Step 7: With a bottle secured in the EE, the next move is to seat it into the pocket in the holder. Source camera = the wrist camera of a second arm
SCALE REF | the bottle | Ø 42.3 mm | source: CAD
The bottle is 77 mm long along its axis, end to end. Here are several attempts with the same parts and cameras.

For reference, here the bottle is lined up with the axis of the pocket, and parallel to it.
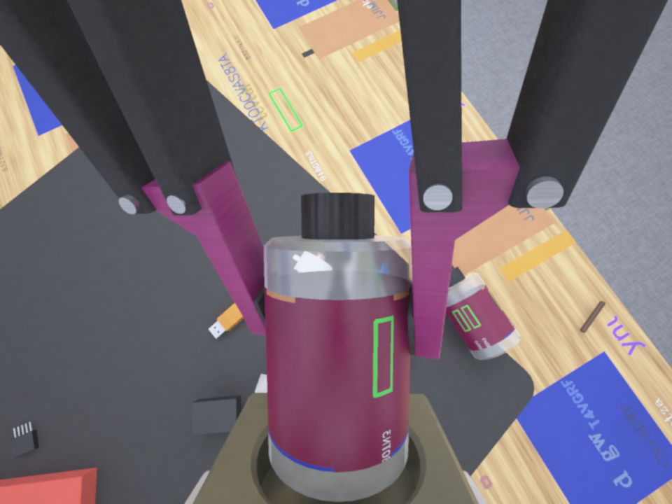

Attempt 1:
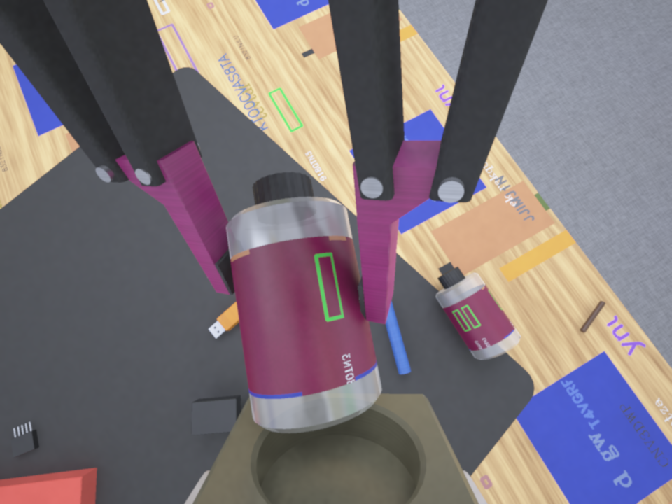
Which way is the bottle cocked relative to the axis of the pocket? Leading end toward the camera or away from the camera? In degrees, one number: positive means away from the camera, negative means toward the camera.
-14
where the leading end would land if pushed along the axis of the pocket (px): [319, 431]
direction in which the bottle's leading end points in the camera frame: [0.18, 0.97, -0.13]

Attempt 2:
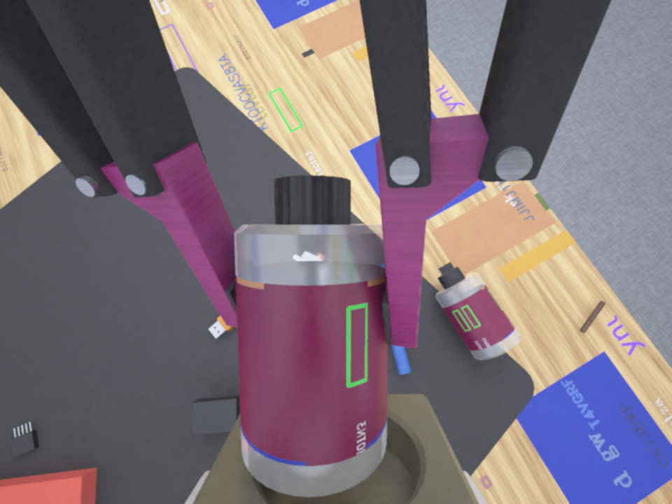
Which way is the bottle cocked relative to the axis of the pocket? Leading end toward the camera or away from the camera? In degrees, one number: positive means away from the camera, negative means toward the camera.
0
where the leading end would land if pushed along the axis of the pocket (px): [315, 452]
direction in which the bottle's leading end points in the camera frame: [0.00, 1.00, 0.10]

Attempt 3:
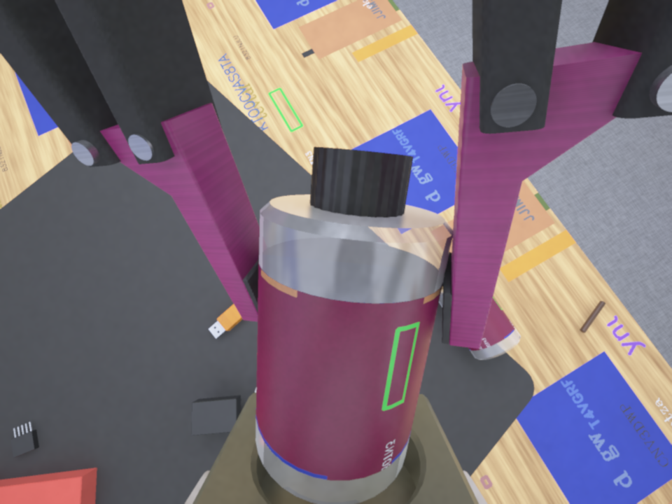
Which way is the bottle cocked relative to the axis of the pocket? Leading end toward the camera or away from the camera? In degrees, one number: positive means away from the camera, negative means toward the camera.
12
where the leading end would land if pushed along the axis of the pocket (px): [331, 461]
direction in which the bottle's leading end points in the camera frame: [-0.09, 0.95, 0.30]

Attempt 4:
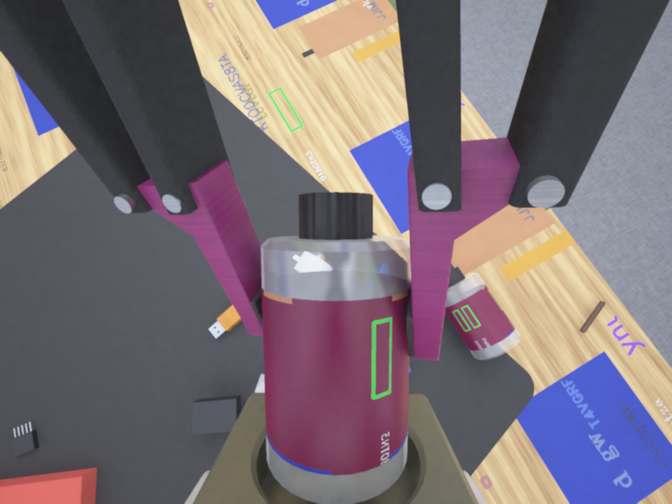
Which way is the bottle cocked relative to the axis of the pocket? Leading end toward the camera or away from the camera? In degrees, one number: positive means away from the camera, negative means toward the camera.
0
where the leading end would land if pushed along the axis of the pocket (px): [336, 448]
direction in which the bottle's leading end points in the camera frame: [0.00, 1.00, 0.10]

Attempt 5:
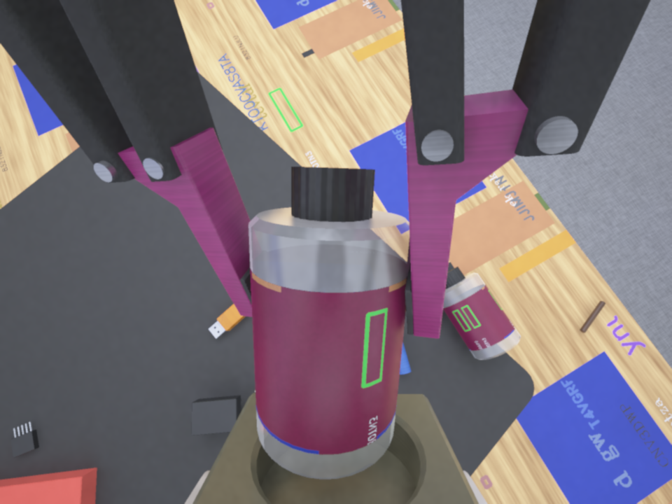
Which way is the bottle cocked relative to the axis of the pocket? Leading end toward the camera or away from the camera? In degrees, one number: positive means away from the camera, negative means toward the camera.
9
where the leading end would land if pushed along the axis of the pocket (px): [326, 440]
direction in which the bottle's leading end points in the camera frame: [-0.03, 0.97, 0.26]

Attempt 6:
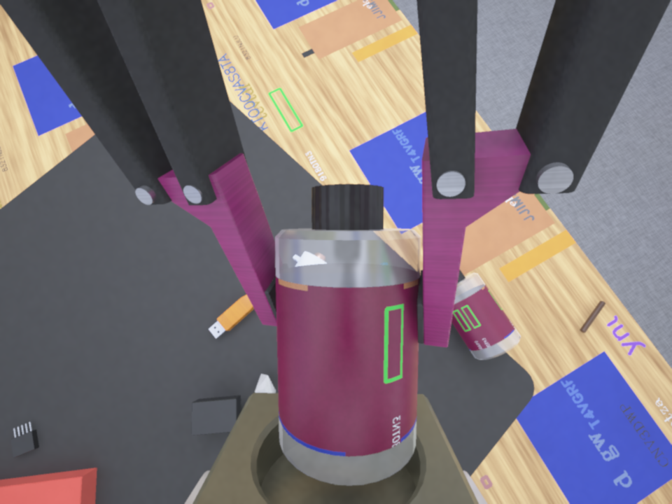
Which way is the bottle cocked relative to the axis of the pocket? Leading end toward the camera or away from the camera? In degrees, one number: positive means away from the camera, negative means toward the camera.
0
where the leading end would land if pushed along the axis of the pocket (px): [347, 441]
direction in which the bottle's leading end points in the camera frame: [0.00, 1.00, 0.10]
